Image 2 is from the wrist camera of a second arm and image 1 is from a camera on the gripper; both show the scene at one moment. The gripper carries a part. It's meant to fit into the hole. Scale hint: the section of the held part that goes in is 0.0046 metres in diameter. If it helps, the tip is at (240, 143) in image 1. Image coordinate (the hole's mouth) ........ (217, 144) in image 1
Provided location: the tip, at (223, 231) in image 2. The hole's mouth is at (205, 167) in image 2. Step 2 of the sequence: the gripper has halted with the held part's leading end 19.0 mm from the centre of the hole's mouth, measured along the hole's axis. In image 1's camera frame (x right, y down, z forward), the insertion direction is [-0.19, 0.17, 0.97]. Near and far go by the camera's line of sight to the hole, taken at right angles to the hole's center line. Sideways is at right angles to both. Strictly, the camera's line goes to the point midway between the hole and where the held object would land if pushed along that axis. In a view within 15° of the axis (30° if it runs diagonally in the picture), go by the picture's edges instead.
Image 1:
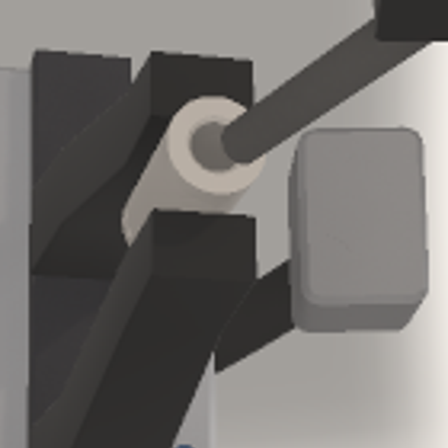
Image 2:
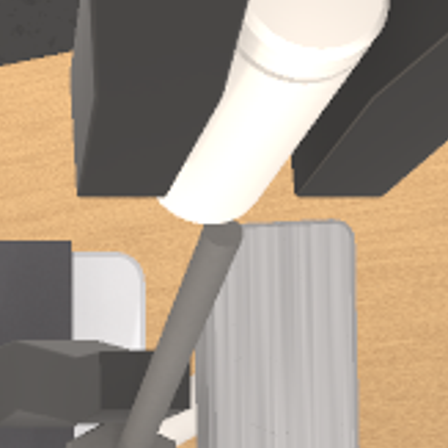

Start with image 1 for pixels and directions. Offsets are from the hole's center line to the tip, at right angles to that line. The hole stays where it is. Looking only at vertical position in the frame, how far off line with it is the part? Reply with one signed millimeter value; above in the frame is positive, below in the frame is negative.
-8.3 mm
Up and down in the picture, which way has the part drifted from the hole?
Down
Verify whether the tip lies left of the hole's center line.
yes
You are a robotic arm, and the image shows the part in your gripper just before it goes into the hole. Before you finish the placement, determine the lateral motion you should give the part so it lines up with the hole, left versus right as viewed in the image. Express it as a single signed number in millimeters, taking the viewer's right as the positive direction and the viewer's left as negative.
+2.8 mm
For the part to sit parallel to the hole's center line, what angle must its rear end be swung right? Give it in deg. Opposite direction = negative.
-15
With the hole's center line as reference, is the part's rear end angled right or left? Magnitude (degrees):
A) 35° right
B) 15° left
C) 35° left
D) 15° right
D
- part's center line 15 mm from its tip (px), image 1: (326, 83)
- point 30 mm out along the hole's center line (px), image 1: (300, 16)
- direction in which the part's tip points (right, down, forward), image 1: [-0.44, 0.14, 0.89]
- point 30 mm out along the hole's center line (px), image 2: (127, 295)
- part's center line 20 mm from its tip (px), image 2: (178, 340)
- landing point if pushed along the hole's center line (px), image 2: (287, 141)
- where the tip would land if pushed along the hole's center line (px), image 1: (194, 211)
